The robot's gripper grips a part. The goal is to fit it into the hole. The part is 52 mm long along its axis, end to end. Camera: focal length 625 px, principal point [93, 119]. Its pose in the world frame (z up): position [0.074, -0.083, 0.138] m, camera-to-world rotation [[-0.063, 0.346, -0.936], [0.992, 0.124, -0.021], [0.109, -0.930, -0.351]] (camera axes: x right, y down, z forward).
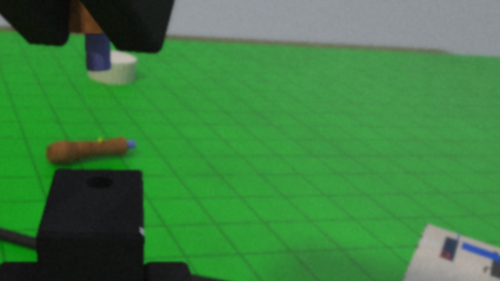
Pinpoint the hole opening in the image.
[99, 182]

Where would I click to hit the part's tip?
[98, 69]

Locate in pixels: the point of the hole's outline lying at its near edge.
[99, 188]

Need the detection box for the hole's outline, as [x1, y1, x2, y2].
[86, 176, 112, 188]

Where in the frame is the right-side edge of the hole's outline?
[112, 182]

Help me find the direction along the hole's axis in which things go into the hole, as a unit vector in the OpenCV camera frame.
[0.01, 0.94, 0.35]

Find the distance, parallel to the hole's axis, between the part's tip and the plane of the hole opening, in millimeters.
22.6 mm

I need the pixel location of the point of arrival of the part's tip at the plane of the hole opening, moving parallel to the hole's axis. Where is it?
[99, 182]

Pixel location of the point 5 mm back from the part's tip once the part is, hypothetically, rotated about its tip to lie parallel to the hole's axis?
[98, 42]

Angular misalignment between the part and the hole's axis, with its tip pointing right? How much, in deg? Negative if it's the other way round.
1.8

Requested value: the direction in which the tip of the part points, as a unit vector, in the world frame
[0.10, 0.16, -0.98]

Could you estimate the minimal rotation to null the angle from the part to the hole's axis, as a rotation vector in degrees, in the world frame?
[-2, 6, 1]
